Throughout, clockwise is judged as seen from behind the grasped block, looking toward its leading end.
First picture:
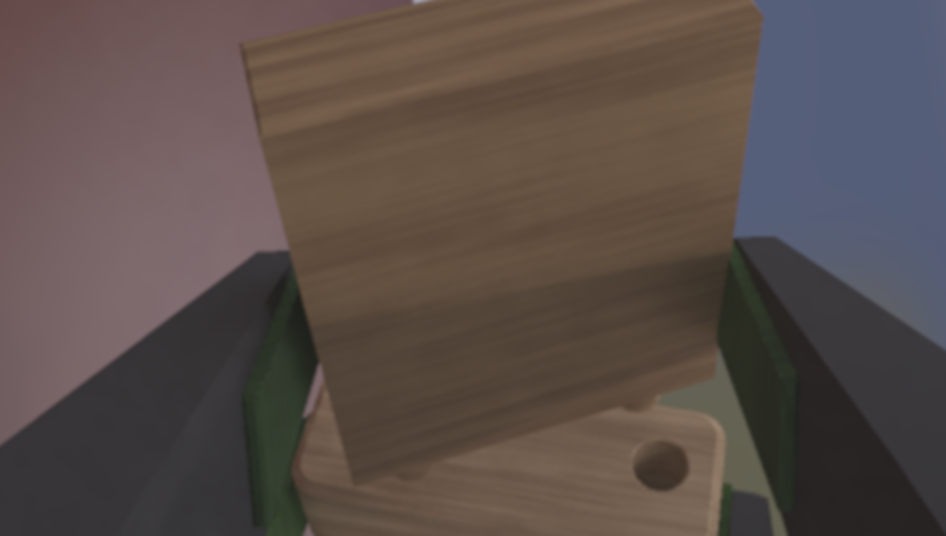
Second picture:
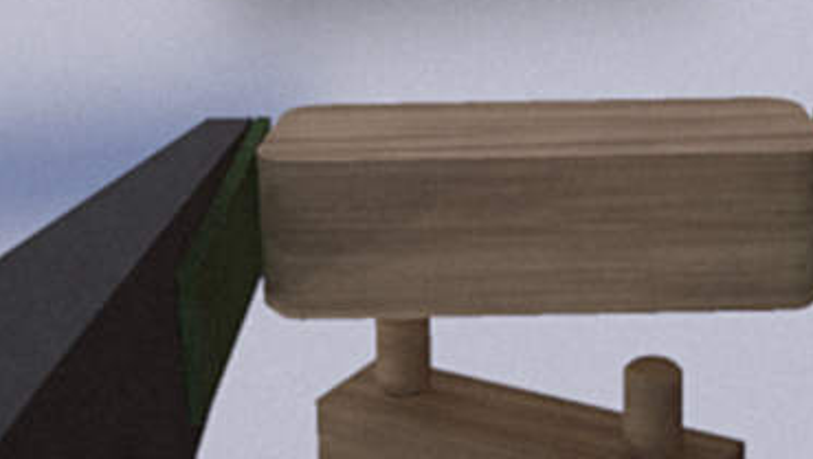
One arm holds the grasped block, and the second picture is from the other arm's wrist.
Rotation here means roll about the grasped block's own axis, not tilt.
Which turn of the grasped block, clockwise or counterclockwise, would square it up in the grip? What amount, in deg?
Clockwise, 16 deg
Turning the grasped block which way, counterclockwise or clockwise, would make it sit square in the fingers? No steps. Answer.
Clockwise
